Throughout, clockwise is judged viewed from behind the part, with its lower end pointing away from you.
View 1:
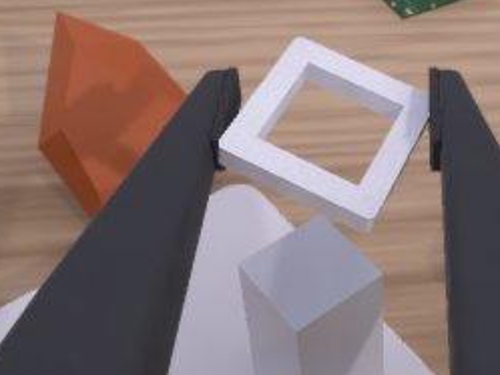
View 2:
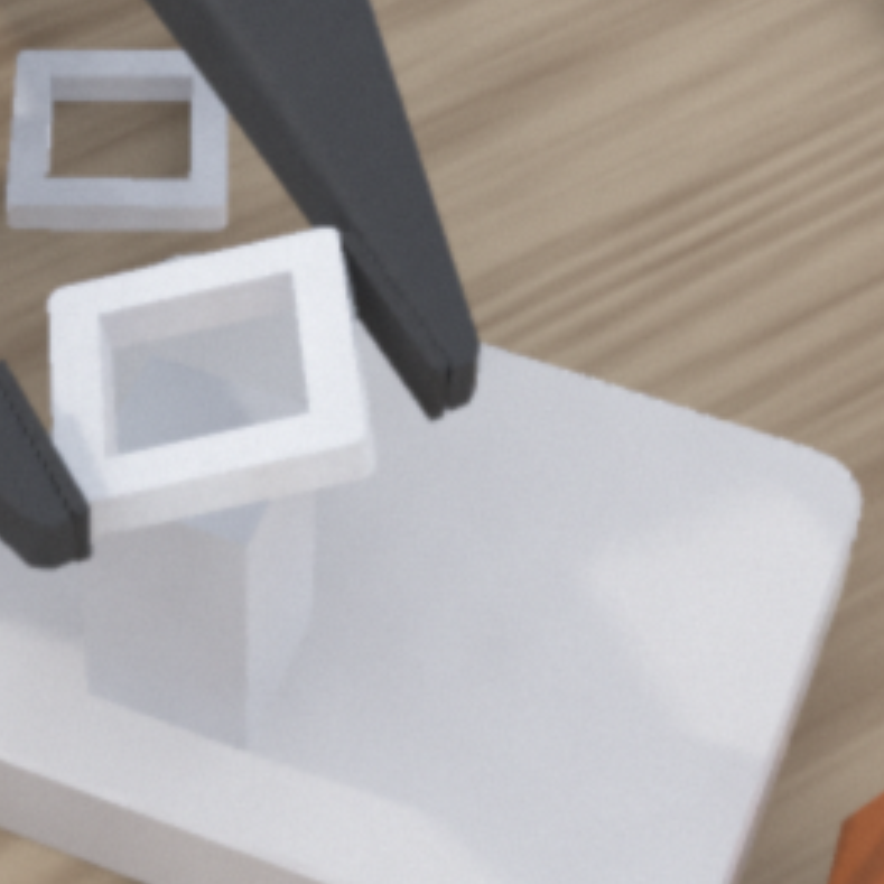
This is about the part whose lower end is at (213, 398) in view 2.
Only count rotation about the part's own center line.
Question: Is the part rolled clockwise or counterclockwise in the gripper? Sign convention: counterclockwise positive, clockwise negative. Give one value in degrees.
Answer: -23
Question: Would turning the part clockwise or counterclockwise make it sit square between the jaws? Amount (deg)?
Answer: Counterclockwise, 23°
